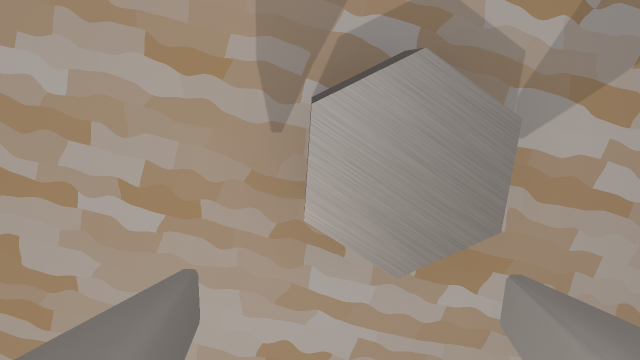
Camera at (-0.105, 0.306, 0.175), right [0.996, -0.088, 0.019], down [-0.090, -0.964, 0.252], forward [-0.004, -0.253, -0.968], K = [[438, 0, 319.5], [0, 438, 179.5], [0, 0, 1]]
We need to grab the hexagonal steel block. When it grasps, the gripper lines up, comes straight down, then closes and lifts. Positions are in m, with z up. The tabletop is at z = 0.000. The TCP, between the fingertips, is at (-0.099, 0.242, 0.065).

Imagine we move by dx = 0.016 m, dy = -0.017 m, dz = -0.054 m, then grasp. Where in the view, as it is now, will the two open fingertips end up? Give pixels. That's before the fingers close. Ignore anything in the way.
(278, 261) and (485, 265)

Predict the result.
It slips out as the fingers close.

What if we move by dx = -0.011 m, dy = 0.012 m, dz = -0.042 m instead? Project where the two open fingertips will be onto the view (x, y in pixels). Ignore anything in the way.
(191, 210) and (424, 215)
